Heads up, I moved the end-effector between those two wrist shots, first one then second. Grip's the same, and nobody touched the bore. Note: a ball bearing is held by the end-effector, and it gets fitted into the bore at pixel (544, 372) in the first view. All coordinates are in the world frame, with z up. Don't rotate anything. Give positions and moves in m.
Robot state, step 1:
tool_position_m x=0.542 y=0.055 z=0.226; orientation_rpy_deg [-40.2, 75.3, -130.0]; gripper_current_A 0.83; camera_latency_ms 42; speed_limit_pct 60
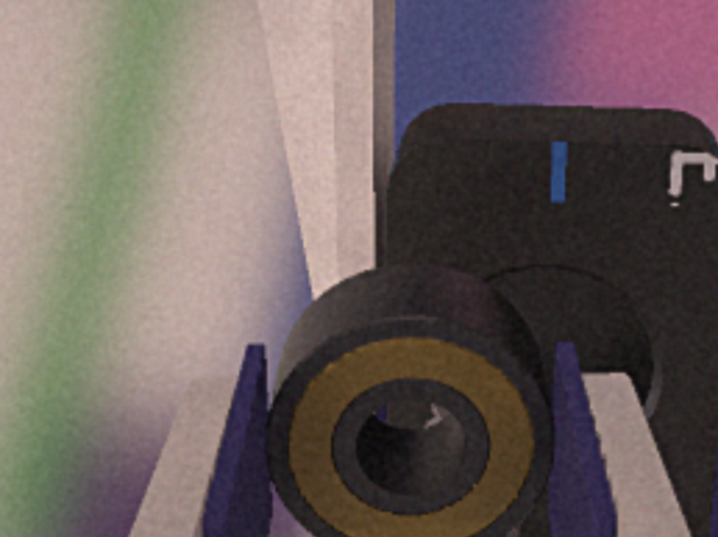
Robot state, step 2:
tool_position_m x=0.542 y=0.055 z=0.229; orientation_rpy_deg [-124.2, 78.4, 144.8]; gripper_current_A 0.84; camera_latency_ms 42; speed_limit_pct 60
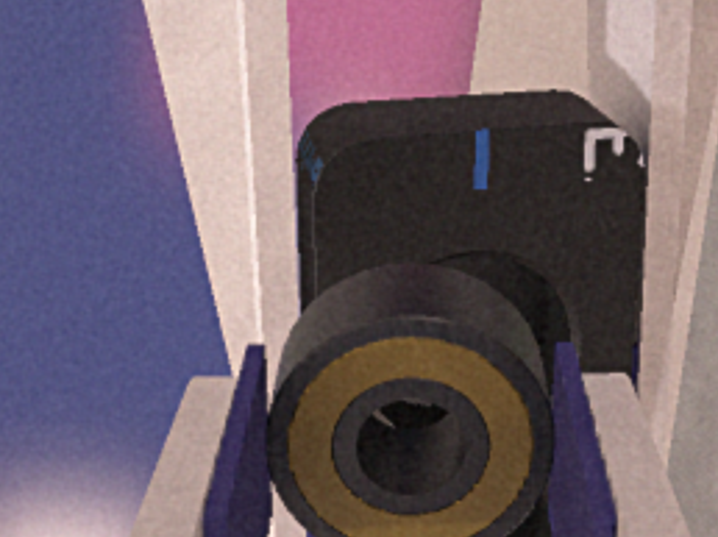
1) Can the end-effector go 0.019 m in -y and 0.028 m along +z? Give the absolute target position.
x=0.542 y=0.036 z=0.257
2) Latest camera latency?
42 ms
